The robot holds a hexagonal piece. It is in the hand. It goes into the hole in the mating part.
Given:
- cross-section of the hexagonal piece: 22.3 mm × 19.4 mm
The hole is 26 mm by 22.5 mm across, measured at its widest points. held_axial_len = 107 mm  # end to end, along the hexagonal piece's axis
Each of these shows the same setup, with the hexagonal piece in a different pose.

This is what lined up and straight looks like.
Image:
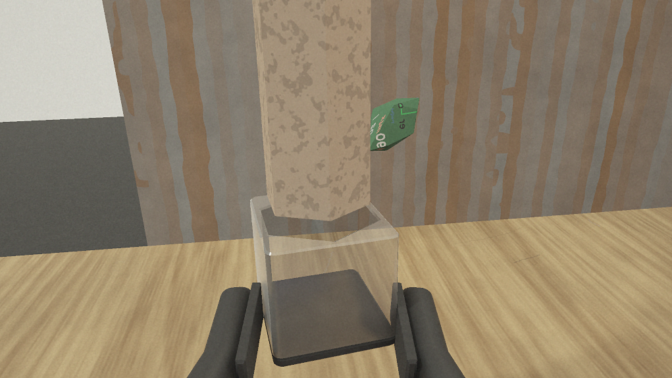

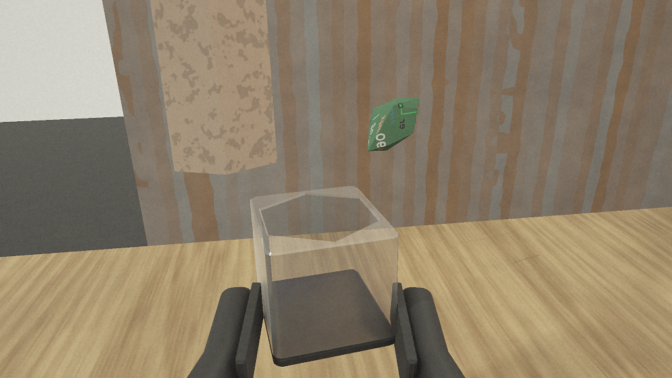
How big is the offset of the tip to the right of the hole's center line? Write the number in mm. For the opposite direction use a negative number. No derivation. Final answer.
-18

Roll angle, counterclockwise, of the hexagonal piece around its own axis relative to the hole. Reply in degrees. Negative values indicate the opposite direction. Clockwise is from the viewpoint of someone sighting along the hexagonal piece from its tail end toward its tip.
-2

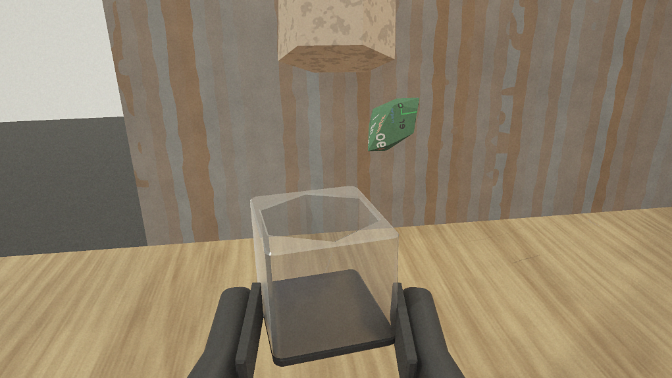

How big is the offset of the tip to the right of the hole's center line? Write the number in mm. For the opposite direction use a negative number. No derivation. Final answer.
+4

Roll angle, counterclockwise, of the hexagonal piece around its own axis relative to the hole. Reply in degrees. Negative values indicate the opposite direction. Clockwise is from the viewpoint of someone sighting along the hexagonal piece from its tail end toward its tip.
+9

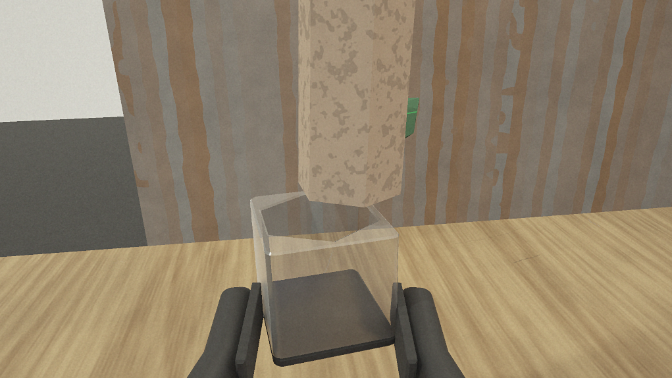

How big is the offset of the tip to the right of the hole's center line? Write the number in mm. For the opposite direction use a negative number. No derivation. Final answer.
+7

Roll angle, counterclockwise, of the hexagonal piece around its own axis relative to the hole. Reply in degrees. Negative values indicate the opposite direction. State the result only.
0

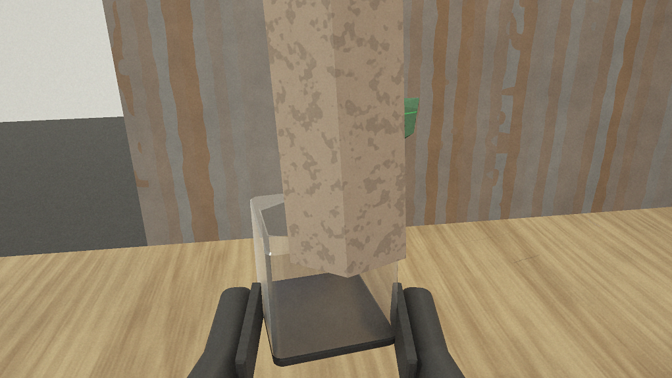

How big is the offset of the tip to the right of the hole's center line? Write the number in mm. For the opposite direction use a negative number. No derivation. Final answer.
+6

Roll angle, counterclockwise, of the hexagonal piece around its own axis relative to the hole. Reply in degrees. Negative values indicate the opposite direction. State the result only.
-17

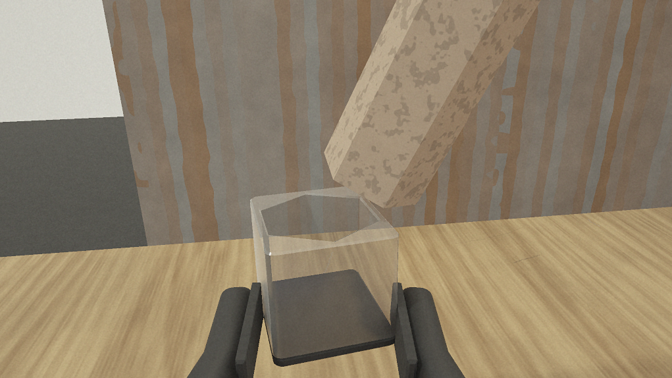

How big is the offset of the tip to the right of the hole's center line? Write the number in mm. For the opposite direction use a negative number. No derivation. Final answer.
+11

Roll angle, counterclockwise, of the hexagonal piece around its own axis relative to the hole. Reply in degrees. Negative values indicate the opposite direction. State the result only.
-2

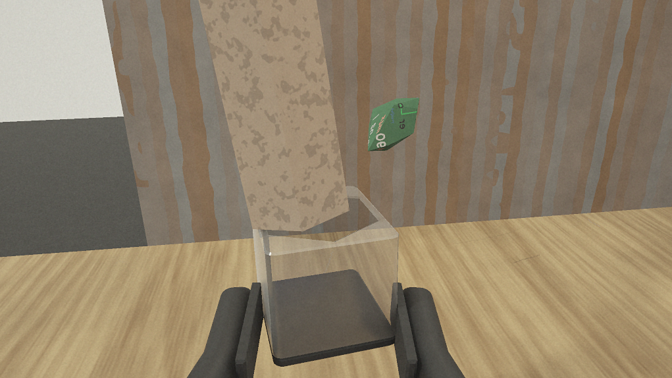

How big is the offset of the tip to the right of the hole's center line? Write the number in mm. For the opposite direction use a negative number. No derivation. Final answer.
-4

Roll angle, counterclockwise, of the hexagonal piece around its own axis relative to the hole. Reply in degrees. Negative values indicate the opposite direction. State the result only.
-8
